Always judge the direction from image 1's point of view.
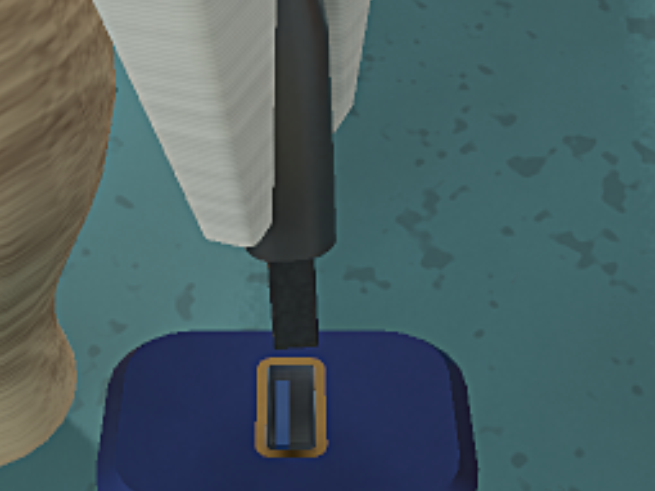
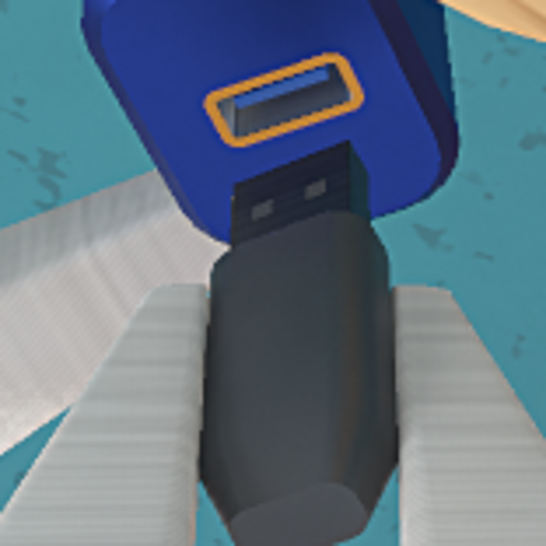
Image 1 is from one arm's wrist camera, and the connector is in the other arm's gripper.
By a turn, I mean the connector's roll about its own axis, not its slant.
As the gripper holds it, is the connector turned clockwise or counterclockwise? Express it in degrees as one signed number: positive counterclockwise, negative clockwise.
26
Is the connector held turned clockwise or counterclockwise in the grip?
Counterclockwise
